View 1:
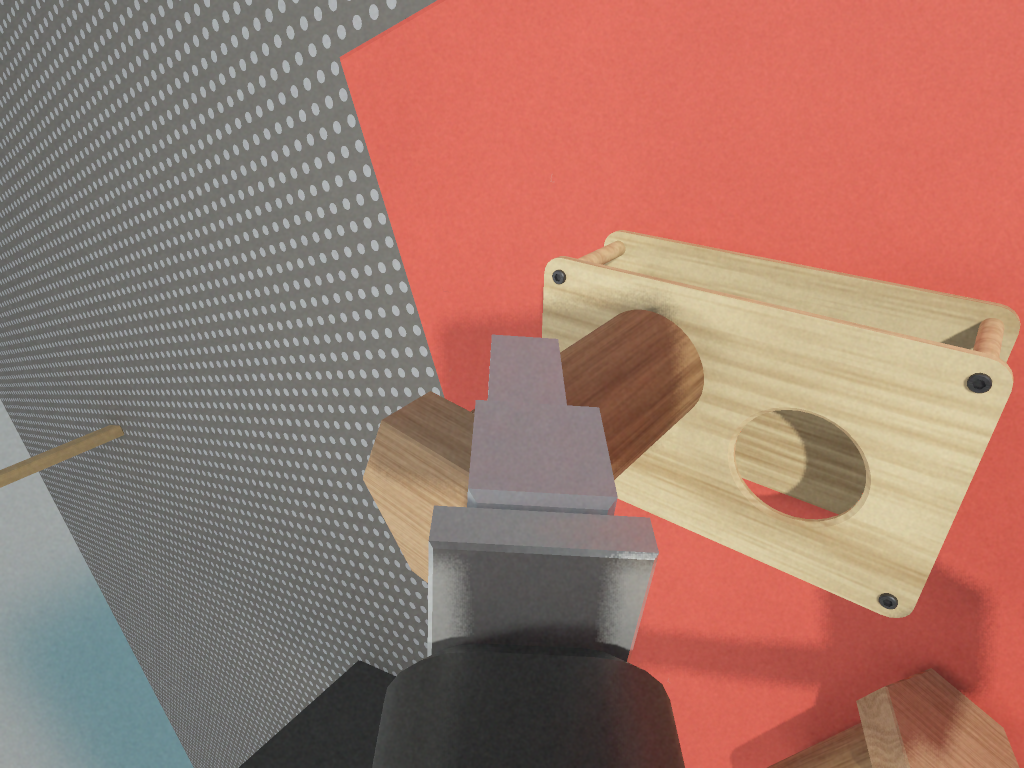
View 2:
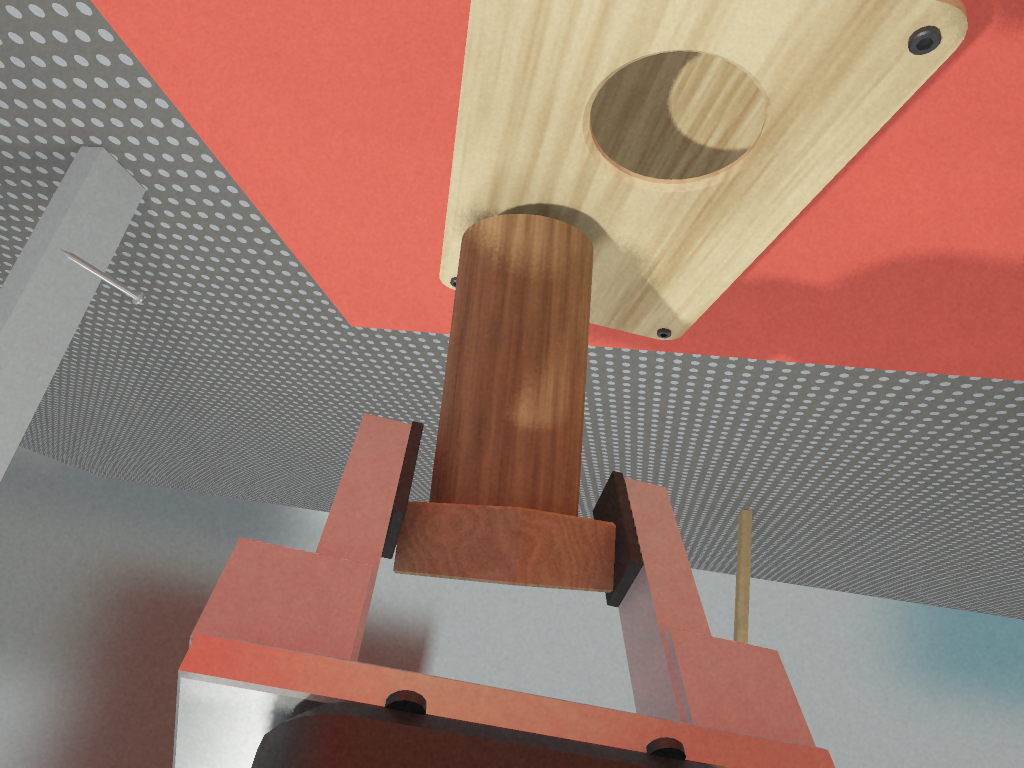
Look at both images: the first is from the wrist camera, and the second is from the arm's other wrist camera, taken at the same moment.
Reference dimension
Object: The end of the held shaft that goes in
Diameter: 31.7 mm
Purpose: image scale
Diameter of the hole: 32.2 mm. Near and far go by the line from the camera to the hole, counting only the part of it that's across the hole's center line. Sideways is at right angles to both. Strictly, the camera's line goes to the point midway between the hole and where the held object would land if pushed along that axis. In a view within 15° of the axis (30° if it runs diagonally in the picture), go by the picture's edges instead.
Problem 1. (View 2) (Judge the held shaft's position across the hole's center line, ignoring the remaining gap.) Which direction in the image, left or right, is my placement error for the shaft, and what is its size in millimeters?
Left, 26 mm
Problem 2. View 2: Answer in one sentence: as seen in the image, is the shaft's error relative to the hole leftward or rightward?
Its error is leftward.
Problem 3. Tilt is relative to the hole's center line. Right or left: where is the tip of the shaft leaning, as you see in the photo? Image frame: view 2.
left
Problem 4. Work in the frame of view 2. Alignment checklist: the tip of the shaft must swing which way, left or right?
right
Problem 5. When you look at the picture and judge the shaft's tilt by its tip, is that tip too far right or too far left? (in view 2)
The tip is too far left.
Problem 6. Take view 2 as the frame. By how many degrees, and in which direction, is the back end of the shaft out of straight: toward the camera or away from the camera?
6.7°, away from the camera
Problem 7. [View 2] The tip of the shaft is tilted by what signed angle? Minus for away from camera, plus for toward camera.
+6.7°
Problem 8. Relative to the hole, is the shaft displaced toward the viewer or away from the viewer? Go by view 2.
Away from the viewer
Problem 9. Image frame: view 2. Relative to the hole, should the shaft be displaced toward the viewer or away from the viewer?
Toward the viewer
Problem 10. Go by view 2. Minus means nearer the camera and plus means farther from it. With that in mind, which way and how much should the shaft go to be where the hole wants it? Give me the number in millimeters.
-36 mm
